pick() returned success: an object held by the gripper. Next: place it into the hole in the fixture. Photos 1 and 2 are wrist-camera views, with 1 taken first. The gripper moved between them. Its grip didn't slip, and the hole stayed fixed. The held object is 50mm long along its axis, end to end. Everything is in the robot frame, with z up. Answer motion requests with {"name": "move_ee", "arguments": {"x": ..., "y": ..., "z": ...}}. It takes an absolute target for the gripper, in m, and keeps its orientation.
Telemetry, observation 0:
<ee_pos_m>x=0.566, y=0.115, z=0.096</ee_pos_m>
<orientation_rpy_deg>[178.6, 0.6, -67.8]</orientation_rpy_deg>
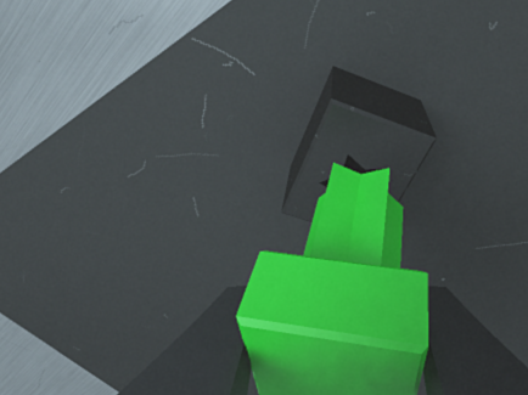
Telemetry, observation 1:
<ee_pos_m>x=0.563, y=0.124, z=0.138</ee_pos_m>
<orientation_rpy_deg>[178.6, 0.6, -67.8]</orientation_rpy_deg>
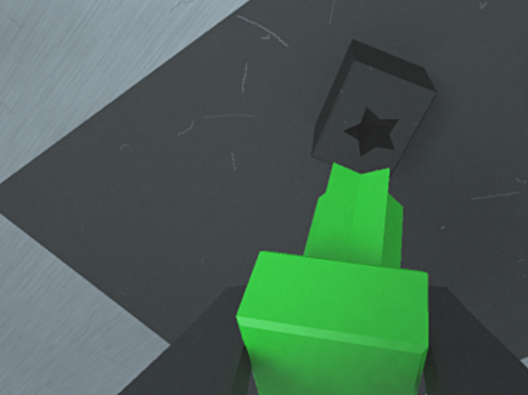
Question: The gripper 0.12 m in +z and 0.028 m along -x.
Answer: {"name": "move_ee", "arguments": {"x": 0.535, "y": 0.124, "z": 0.258}}
